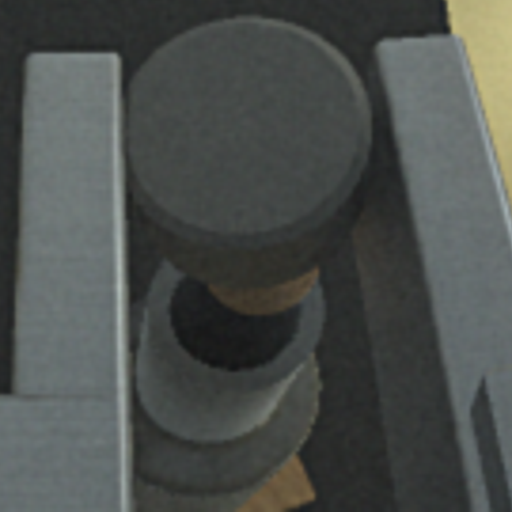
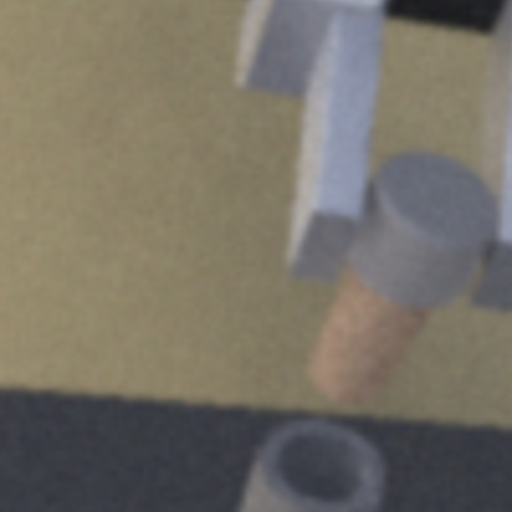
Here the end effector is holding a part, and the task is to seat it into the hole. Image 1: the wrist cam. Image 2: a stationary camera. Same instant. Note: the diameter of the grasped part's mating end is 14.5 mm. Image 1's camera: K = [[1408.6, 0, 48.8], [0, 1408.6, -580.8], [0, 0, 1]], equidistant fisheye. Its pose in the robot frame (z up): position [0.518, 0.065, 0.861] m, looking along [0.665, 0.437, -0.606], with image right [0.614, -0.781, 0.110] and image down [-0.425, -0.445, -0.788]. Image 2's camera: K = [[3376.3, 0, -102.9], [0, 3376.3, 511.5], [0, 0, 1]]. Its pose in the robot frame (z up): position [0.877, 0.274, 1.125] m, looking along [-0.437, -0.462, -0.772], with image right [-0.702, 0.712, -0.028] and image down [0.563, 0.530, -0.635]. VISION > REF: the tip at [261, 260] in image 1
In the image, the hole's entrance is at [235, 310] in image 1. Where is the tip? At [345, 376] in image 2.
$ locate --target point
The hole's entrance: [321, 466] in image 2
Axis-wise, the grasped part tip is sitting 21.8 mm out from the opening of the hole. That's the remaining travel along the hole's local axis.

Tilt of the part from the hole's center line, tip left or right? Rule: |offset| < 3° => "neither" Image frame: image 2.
Left
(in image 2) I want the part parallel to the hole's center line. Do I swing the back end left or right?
Left
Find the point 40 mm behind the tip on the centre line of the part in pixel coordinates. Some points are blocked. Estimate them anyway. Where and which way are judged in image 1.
[243, 132]
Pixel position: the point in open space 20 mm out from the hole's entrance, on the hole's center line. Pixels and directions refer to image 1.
[252, 267]
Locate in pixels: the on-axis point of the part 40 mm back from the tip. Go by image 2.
[436, 202]
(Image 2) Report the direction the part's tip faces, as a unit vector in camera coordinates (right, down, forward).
[-0.25, 0.63, 0.74]
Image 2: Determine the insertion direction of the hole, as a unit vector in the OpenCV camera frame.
[-0.11, 0.65, 0.75]
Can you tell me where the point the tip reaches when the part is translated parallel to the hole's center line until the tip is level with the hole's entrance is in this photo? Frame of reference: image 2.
[317, 466]
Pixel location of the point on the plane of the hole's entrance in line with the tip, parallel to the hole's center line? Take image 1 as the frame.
[241, 308]
